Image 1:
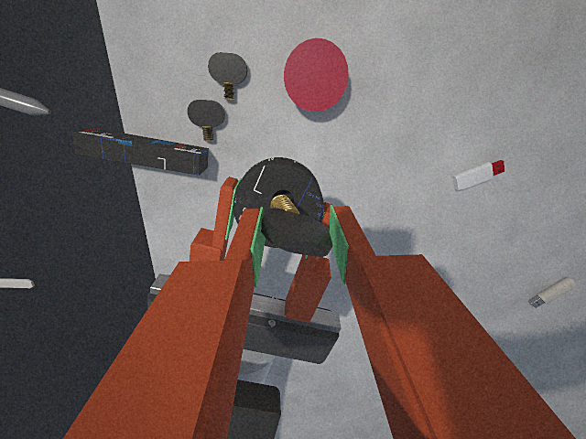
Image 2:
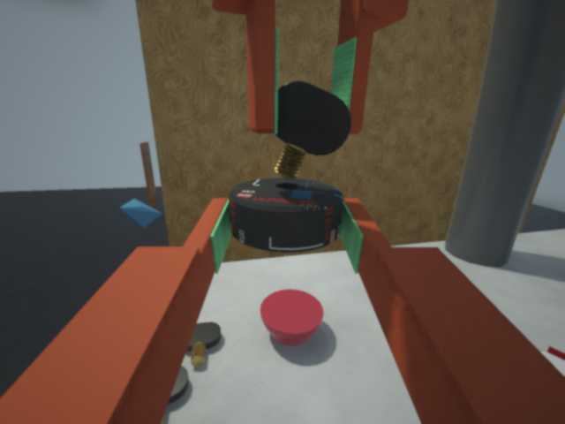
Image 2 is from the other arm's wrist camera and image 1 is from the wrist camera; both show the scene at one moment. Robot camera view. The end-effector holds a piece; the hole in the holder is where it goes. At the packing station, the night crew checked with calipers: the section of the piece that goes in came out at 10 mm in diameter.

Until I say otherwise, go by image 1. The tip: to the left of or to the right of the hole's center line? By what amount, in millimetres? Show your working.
Tip at (279, 203), hole at (283, 199)
Gap along the axis ≈ 4.7 mm
Pushed straight in, it lands at (280, 199)
Its miss has a component of 2.9 px to the left
Scale that way ≈ 2.06 px/mm
Offset = 2.9 / 2.06 = 1.4 mm
=> 1.4 mm left
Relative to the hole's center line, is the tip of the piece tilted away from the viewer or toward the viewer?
Toward
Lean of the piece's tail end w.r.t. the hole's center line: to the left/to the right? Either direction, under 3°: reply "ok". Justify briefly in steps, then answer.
Tip at (279, 203)
30 mm back along its center line: (305, 241)
If it were straight, that would be at (277, 233)
The difference has a component of 28.6 px to the right
At about 2.67 px/mm, that's 28.6 / 2.67 = 10.7 mm
Its tail end leans asin(10.7 / 30) = 21° that way, so its tip points to the left
=> Right
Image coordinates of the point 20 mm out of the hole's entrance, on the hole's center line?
(282, 217)
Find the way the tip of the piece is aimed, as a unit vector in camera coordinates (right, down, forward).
[-0.36, -0.54, 0.76]
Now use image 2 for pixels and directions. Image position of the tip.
(284, 174)
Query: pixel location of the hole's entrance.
(287, 185)
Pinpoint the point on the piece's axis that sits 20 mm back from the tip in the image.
(305, 128)
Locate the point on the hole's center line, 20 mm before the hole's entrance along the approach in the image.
(289, 136)
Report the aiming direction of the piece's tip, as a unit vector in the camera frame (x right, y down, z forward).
[-0.39, 0.84, 0.37]
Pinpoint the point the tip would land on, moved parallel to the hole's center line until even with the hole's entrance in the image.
(284, 185)
